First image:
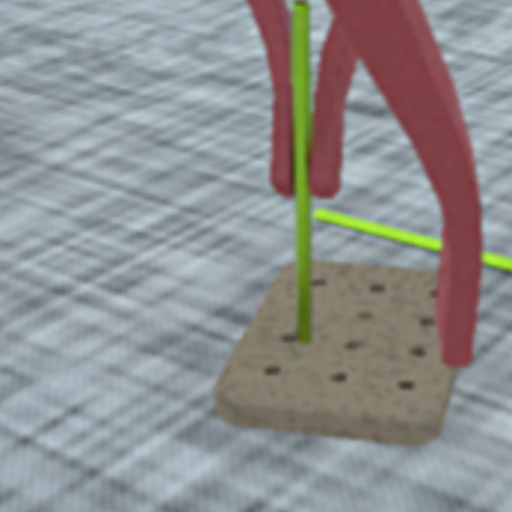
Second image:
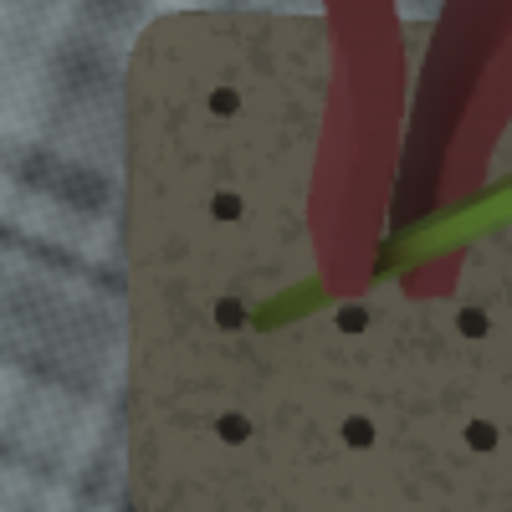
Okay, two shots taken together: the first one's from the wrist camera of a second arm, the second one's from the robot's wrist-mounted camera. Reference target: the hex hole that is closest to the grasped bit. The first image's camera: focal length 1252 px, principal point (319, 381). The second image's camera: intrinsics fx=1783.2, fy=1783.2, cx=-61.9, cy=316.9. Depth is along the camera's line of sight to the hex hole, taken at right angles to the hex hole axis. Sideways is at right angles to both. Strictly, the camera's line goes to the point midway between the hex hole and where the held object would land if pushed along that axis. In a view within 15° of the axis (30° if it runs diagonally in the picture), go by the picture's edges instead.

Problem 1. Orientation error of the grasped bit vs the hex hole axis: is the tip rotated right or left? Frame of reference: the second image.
Left

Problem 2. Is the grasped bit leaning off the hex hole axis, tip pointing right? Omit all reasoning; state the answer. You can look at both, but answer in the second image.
No

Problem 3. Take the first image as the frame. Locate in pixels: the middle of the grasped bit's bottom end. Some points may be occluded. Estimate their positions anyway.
(304, 339)

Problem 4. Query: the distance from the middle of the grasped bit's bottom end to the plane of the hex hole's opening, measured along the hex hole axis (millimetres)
0.4

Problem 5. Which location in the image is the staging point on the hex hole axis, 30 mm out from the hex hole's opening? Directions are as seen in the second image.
(291, 210)

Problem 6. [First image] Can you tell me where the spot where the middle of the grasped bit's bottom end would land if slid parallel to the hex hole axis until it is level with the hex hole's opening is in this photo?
(304, 341)

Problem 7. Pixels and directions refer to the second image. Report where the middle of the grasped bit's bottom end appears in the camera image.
(262, 318)

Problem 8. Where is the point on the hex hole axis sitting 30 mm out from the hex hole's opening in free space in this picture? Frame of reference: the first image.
(284, 204)

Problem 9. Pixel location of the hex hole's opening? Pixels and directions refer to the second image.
(230, 313)

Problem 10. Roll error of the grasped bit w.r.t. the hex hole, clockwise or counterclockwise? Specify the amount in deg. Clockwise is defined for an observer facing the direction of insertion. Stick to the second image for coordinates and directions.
Hard to tell from this view: somewhere between 17.0° clockwise and 24.0° counterclockwise. I'd look again from closer, or from another side.

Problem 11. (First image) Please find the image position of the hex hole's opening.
(289, 338)

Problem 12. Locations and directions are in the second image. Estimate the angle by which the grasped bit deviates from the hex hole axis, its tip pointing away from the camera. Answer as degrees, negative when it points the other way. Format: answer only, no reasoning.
7.7

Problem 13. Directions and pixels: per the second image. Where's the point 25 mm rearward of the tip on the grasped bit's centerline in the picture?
(333, 284)

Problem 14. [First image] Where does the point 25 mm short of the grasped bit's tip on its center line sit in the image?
(303, 241)

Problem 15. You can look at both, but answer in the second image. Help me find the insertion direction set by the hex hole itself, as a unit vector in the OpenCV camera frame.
[-0.04, 0.32, 0.95]

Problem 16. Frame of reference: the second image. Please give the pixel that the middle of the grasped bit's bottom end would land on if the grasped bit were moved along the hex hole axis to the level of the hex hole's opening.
(261, 320)
